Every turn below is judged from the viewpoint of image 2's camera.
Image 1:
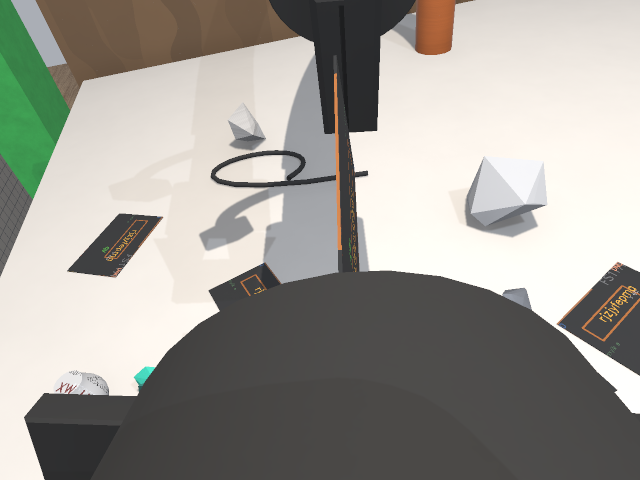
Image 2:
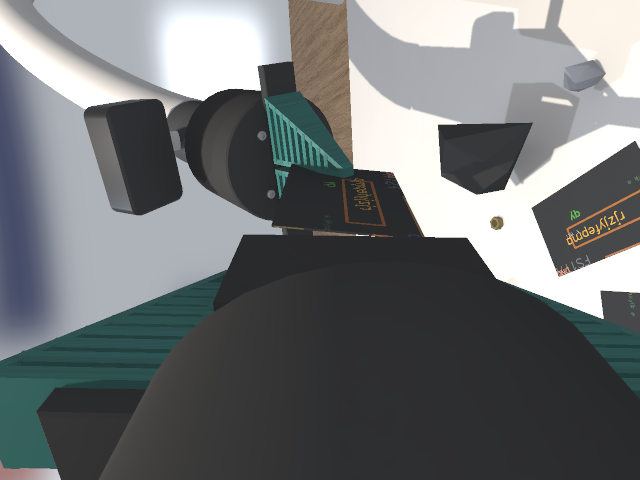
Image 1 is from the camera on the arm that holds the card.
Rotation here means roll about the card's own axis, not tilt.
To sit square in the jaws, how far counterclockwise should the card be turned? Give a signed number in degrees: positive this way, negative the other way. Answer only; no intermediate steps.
10
